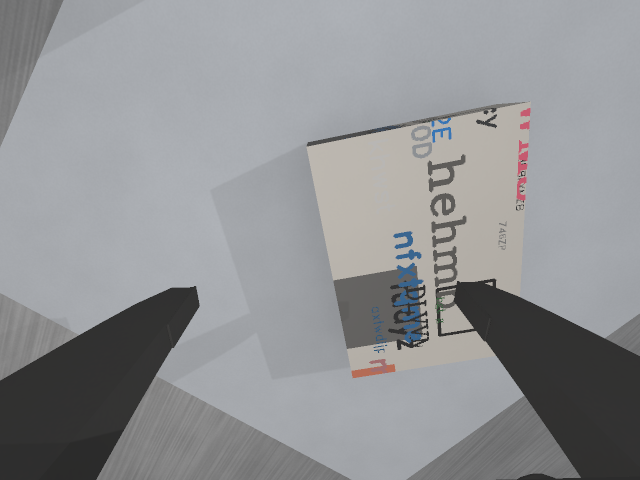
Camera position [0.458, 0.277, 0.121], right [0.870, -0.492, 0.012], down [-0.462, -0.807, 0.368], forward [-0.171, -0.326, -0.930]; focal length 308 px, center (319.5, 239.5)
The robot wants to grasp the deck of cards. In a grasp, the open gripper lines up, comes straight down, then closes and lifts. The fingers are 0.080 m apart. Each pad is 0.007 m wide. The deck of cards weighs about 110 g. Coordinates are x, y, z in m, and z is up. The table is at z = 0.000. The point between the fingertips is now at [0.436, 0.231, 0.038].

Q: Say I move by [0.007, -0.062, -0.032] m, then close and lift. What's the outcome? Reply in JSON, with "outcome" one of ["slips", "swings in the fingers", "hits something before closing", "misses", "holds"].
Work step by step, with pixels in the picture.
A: Open fingertips: [317, 351] and [487, 348]
Their height above the table: 0.005 m
Way in: clear.
The fingers overlap it by 0.014 m from their tips.
They meet a corner or a slope.
That's too steep for friction to hold.
Answer: {"outcome": "slips"}

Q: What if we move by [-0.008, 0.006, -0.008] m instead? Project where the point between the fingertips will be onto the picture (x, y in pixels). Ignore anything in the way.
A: [296, 276]

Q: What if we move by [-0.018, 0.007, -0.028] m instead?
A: [276, 261]

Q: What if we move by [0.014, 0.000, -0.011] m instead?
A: [362, 258]
